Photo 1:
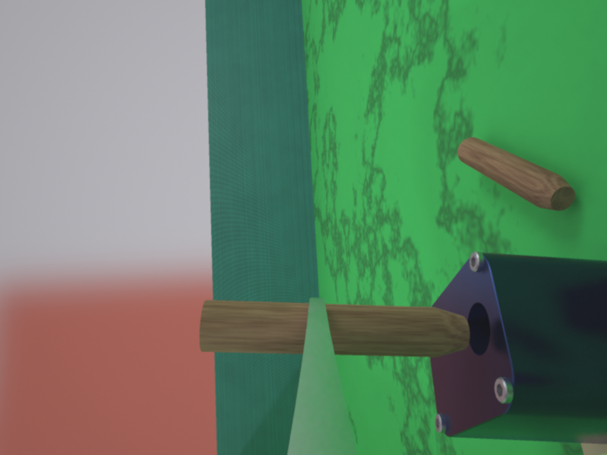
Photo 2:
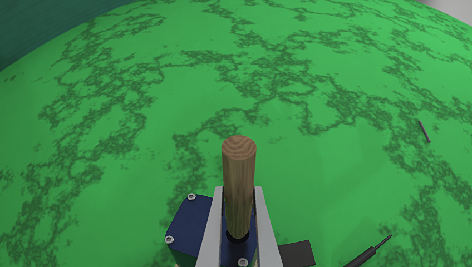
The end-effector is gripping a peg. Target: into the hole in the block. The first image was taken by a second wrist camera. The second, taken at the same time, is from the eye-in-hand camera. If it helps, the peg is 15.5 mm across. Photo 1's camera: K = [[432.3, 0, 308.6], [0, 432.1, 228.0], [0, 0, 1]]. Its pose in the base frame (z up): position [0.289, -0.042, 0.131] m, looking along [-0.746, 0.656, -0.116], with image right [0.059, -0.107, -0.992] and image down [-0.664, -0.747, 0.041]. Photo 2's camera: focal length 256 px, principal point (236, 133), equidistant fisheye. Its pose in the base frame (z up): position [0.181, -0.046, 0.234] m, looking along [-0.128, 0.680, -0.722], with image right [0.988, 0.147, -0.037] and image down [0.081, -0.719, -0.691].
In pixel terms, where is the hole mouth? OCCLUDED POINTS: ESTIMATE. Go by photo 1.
(478, 328)
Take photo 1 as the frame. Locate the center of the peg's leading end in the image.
(462, 332)
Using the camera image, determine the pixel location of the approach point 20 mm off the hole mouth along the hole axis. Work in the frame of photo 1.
(417, 325)
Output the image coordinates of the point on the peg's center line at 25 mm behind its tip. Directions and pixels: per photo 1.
(385, 330)
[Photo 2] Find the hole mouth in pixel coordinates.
(237, 233)
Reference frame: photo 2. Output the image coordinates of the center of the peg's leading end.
(238, 231)
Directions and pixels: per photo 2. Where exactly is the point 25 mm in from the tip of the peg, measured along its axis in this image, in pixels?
(238, 213)
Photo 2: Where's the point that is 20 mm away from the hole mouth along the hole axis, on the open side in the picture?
(237, 218)
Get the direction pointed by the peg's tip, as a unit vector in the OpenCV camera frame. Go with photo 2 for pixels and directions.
[0.00, 0.75, 0.66]
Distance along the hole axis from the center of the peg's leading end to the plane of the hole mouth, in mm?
6 mm
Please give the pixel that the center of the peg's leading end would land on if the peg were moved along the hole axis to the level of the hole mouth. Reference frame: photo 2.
(238, 235)
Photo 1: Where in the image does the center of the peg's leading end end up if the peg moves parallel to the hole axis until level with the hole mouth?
(480, 333)
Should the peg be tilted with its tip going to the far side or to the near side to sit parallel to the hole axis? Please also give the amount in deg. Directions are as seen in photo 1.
1 degree to the near side
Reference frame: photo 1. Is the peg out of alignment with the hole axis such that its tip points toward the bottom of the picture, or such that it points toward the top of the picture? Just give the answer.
up
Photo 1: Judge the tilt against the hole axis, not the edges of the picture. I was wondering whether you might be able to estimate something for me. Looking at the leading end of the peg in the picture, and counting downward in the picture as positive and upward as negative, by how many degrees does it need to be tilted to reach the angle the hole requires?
+2°
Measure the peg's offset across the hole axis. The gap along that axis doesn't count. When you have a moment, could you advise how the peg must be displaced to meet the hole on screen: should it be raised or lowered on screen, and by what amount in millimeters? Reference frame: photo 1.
Raised, 2 mm
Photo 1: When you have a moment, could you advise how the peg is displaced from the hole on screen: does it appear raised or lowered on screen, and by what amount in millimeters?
Lowered, 2 mm
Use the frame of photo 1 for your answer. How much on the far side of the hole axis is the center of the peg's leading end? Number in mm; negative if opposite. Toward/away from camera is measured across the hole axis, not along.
-2
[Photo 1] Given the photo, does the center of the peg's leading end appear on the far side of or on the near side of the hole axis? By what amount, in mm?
2 mm to the near side
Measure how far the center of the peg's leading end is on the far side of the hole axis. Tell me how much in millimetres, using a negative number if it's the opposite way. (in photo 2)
-2
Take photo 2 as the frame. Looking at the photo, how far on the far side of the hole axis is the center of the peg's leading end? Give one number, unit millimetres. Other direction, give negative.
-2
